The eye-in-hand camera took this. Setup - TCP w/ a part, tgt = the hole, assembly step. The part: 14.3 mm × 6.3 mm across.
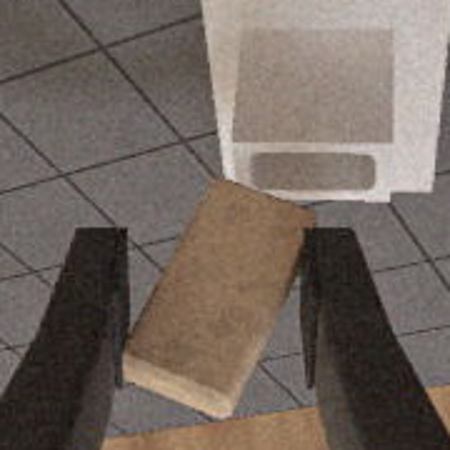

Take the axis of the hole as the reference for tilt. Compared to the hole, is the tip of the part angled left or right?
Right.
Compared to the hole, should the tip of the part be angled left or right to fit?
Left.
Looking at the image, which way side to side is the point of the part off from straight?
Right
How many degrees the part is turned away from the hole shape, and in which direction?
5° clockwise
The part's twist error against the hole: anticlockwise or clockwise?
The twist error is clockwise.
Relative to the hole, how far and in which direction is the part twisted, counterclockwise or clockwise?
It's twisted 5° clockwise.
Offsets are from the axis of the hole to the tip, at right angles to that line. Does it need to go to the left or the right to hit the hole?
right
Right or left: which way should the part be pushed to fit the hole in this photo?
It should be pushed to the right.
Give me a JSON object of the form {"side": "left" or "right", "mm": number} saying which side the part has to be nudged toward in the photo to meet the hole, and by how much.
{"side": "right", "mm": 5}
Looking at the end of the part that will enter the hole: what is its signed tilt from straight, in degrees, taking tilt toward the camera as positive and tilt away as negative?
3°
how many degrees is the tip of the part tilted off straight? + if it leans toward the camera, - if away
+3°
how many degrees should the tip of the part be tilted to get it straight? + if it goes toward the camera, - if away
-3°
